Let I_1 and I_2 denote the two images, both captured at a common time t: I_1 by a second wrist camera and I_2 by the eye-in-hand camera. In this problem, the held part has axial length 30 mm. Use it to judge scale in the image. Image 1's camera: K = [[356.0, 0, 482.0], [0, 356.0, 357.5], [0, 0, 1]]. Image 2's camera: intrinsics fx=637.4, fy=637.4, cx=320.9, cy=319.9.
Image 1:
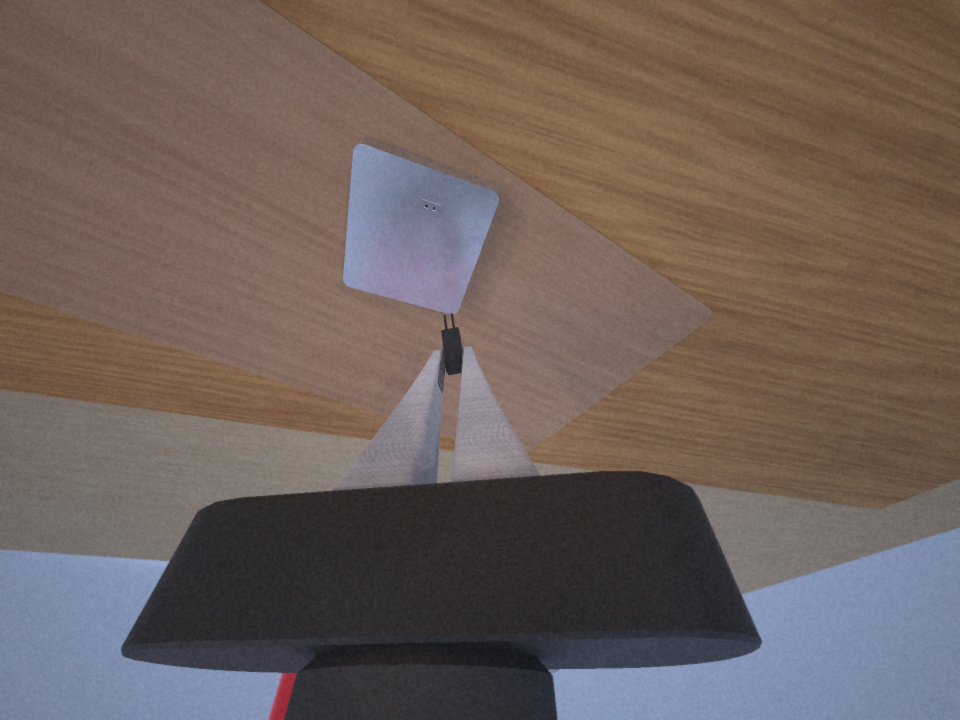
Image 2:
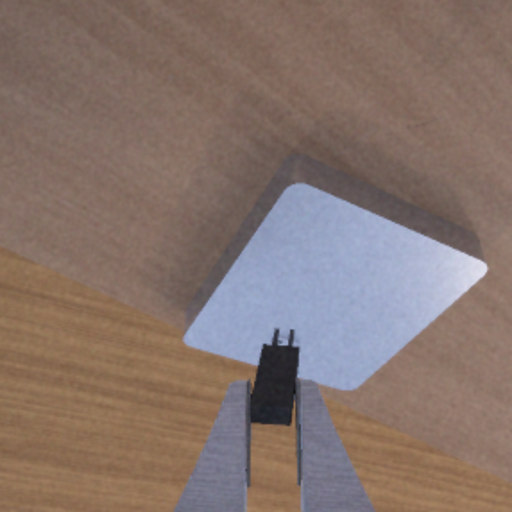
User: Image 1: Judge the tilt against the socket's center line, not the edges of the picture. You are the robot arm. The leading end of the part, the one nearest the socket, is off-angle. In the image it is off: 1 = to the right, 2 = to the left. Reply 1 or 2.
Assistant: 2
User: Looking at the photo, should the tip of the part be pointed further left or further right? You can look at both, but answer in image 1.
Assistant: It should be pointed further right.
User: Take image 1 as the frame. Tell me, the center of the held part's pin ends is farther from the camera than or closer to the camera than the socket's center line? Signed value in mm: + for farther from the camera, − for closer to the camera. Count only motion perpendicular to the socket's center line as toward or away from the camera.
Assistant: +36.9
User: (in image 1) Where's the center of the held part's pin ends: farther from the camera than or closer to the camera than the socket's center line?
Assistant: farther
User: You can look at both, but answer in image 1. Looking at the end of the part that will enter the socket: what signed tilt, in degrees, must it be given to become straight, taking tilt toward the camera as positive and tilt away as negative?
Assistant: -15°
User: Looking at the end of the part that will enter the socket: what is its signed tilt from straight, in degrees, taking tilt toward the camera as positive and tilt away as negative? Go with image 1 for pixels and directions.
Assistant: 15°
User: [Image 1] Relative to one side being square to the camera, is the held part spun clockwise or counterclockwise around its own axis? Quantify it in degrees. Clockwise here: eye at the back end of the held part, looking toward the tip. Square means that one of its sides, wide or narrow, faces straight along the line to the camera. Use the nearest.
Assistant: counterclockwise, 8°
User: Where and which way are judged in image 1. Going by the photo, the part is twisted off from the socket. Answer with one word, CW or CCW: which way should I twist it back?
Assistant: CW
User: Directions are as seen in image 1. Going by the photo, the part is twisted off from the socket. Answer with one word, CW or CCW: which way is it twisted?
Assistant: CCW
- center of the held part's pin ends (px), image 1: [448, 314]
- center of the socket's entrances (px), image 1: [430, 207]
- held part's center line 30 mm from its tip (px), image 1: [456, 371]
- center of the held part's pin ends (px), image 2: [284, 330]
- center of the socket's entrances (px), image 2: [285, 344]
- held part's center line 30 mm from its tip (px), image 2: [270, 415]
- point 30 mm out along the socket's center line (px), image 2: [287, 431]
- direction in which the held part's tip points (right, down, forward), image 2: [0.04, -0.53, 0.85]
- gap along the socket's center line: 26.2 mm
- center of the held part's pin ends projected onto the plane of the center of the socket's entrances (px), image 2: [283, 250]
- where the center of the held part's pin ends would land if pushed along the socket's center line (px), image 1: [451, 283]
